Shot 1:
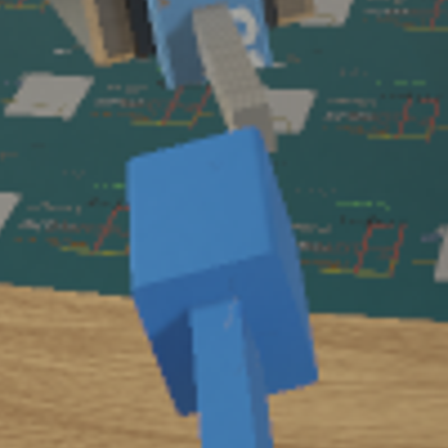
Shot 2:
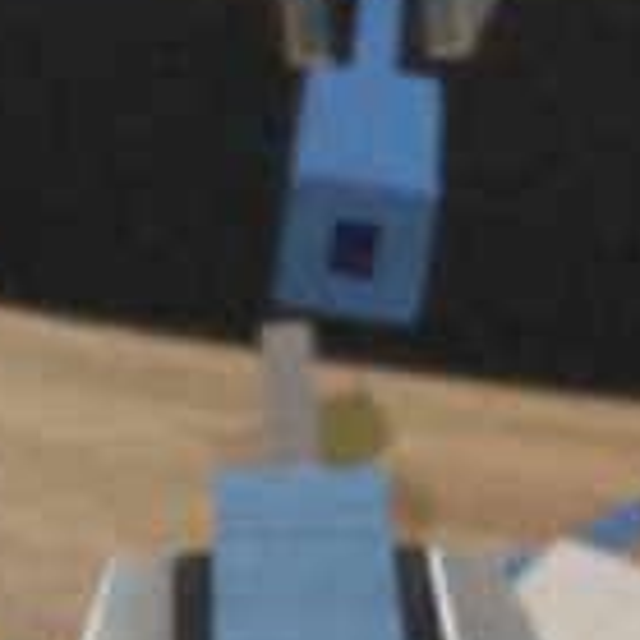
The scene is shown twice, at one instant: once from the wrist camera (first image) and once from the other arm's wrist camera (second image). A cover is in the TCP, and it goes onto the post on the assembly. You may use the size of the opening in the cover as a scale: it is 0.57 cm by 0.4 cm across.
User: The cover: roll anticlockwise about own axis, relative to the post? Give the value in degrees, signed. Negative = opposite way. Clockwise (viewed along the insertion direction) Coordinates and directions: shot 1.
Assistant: 7
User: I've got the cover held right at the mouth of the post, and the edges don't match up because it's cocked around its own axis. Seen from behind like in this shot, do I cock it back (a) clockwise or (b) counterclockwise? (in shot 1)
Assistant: a
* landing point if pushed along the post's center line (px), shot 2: (364,336)
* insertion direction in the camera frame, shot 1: [-0.16, -0.30, 0.94]
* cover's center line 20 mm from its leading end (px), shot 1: (227,342)
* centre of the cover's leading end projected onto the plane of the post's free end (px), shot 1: (188,133)
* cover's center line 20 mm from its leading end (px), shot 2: (365,132)
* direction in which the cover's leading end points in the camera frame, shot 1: [-0.04, -0.32, 0.95]
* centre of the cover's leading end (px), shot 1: (213,203)
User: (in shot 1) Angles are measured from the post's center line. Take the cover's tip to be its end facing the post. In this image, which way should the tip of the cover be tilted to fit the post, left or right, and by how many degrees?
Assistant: Left, 7 degrees
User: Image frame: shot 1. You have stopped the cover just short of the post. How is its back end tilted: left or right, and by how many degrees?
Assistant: Left, 7°
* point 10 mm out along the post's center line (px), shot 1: (277,186)
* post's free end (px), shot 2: (285,353)
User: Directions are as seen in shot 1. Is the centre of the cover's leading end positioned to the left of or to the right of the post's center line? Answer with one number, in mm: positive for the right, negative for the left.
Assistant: -5.8
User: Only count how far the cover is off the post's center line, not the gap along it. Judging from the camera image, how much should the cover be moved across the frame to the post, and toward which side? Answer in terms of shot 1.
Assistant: 5.8 mm toward the right
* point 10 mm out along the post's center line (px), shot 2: (281,283)
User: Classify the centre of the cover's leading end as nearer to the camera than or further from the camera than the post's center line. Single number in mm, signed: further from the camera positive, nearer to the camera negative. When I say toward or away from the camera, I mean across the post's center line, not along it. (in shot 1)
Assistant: -2.3
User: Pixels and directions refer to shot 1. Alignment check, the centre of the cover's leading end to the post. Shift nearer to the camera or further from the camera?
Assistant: further
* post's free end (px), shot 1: (254,130)
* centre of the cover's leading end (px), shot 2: (353,250)
